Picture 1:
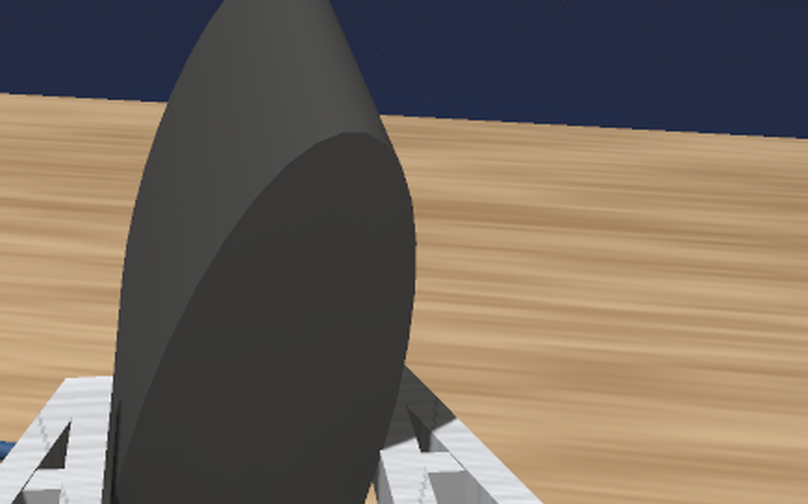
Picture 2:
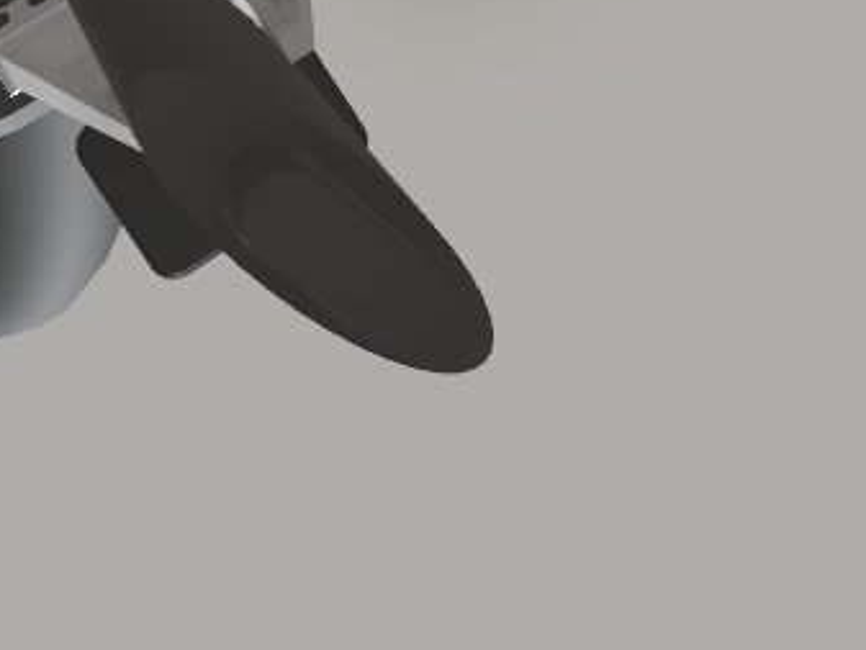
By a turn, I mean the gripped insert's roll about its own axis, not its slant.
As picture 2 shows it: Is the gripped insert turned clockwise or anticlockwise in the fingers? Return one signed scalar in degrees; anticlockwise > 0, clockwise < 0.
18.8
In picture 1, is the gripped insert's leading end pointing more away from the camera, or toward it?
Away
